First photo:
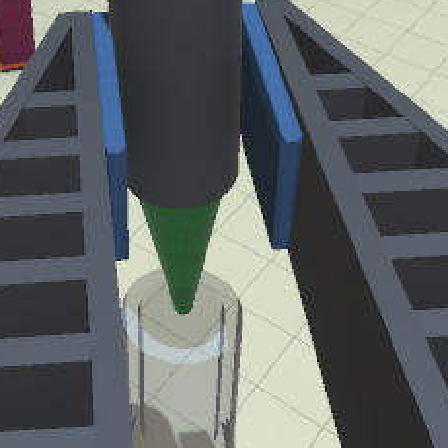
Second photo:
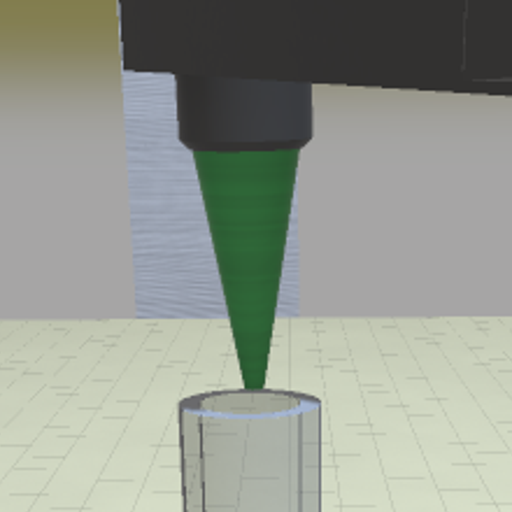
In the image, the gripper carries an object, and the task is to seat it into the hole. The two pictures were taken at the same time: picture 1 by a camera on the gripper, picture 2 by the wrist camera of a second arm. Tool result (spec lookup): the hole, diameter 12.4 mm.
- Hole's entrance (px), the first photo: (181, 312)
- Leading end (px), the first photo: (183, 307)
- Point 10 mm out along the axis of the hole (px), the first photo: (182, 263)
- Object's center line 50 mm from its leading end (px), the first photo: (175, 18)
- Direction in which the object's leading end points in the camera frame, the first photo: [0.07, 0.82, 0.57]
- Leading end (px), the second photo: (254, 388)
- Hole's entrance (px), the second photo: (249, 403)
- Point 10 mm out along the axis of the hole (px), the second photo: (247, 317)
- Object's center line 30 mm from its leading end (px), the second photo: (244, 112)
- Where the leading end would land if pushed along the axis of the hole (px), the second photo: (254, 403)
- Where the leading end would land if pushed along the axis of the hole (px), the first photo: (183, 316)

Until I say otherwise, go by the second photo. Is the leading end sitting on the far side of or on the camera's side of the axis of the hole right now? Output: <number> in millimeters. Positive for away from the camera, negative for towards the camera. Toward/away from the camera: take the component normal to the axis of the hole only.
-0.5

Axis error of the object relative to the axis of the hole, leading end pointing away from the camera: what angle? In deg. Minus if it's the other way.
2

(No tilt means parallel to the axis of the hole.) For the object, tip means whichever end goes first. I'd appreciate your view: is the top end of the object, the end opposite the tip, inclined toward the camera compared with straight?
Yes
